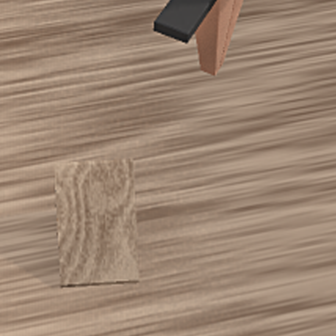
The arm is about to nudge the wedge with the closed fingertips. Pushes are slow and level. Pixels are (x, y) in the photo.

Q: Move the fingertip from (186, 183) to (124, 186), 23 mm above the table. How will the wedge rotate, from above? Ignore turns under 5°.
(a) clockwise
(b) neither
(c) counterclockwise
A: c
